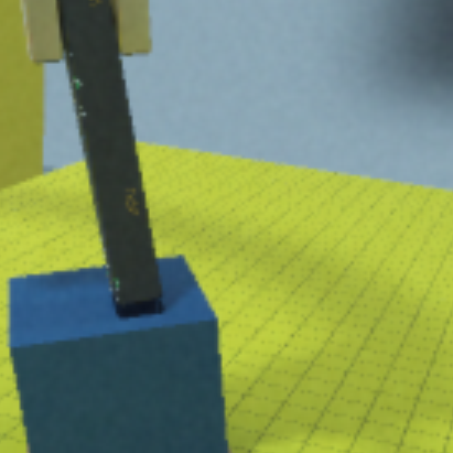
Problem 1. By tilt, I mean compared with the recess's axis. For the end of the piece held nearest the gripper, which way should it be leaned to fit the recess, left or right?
right
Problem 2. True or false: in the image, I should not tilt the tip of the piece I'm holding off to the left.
False
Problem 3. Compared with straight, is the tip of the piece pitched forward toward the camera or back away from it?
The tip is pitched forward toward the camera.
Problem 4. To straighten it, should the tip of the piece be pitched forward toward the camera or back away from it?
The tip should be pitched back away from the camera.
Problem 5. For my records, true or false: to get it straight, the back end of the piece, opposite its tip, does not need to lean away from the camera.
True
